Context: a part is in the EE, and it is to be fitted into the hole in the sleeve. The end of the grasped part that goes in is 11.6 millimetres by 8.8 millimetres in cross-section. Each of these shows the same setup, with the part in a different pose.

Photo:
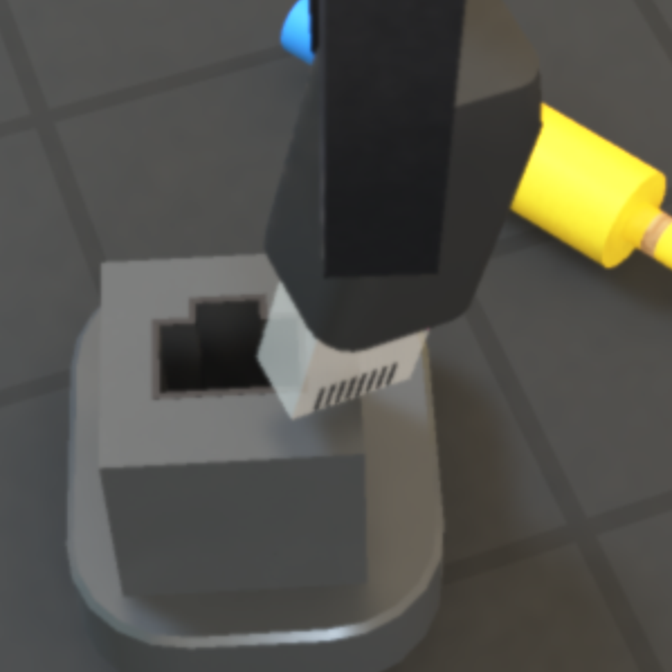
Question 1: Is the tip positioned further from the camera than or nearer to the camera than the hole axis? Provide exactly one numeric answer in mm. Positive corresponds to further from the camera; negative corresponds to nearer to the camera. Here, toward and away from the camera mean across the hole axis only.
-5
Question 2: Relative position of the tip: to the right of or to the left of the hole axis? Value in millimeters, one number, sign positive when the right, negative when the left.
9
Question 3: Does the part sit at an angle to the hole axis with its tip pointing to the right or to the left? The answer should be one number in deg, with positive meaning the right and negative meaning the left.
-12
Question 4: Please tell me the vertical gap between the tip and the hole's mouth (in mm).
4 mm

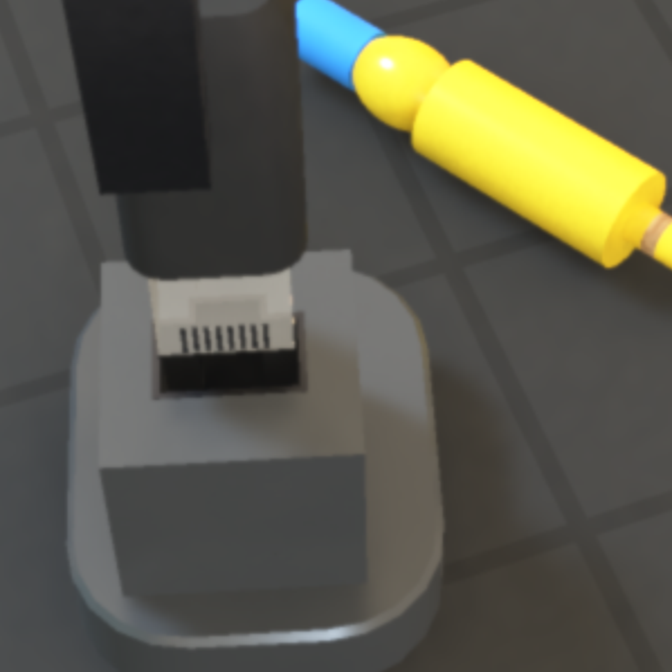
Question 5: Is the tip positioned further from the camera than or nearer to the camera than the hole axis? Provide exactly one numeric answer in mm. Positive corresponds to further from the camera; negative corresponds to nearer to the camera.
0
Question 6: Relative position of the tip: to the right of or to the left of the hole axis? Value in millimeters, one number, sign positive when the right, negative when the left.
0
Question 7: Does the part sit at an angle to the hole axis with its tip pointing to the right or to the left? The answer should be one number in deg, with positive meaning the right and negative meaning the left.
0
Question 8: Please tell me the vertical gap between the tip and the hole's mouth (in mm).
5 mm
